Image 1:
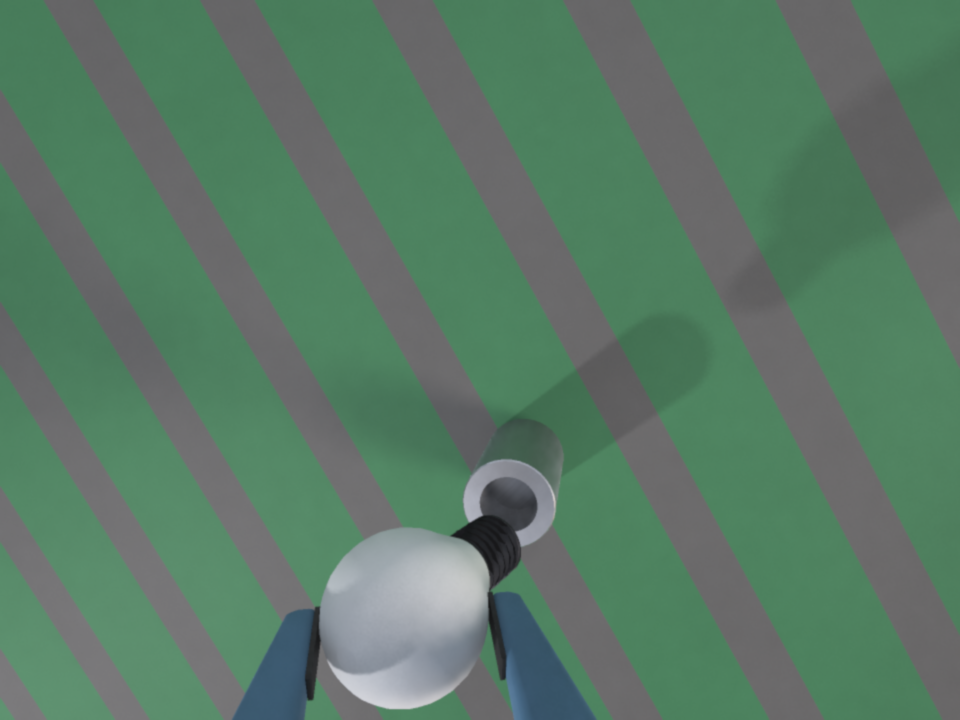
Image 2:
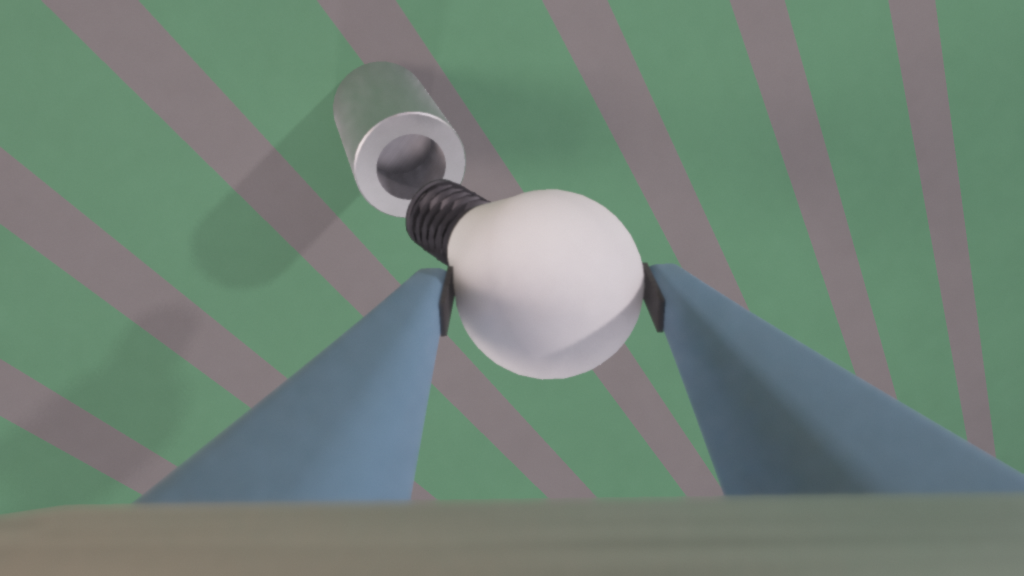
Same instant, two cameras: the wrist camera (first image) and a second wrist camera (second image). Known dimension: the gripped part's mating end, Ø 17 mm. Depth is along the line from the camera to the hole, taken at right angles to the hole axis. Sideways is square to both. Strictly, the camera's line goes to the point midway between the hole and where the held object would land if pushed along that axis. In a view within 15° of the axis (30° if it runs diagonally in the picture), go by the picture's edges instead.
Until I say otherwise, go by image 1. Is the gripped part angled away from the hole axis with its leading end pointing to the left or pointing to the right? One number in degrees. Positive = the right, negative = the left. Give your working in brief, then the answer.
Leading end at [495, 543]
50 mm back along its center line: [368, 642]
If it were straight, that would be at [453, 666]
The difference has a component of 89.8 px to the left
At about 5.09 px/mm, that's 89.8 / 5.09 = 17.6 mm
Its rear end leans asin(17.6 / 50) = 21° that way, so its leading end points to the right
So: 21
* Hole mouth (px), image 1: [508, 504]
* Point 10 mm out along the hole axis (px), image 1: [503, 518]
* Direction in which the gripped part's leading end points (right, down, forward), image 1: [0.53, -0.15, 0.83]
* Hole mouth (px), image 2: [411, 167]
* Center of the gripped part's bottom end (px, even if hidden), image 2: [434, 212]
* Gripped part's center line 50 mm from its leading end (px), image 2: [591, 311]
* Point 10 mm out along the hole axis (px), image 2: [419, 183]
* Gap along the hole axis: 25.6 mm
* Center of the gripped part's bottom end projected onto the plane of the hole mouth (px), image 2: [411, 168]
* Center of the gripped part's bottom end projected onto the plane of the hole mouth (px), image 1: [508, 504]

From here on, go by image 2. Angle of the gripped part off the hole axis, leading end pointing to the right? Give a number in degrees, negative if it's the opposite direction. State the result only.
-20

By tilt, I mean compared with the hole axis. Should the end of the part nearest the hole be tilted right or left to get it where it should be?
right
